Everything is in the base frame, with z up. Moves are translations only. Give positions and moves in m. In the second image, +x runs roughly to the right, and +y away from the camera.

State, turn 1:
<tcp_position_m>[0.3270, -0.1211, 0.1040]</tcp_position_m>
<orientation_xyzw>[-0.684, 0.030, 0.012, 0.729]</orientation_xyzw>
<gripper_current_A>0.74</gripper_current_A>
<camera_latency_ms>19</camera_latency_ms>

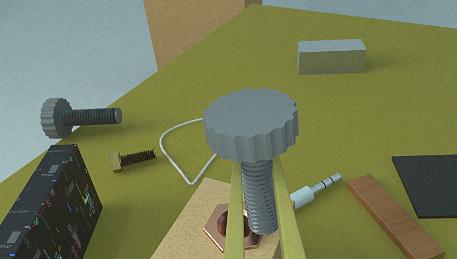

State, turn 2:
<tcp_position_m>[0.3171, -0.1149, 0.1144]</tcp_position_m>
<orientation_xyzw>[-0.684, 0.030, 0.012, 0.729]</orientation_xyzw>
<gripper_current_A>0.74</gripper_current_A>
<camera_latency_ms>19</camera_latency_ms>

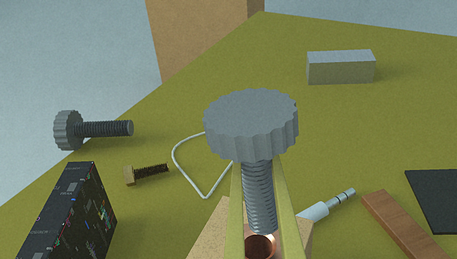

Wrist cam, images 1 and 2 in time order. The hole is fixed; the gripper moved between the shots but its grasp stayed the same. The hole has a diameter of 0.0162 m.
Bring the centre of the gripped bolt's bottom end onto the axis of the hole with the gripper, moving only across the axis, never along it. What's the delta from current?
[-0.0044, -0.0012, 0.0000]
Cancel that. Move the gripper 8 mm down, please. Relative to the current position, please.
[0.0000, 0.0000, -0.0080]
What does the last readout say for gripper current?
0.74 A
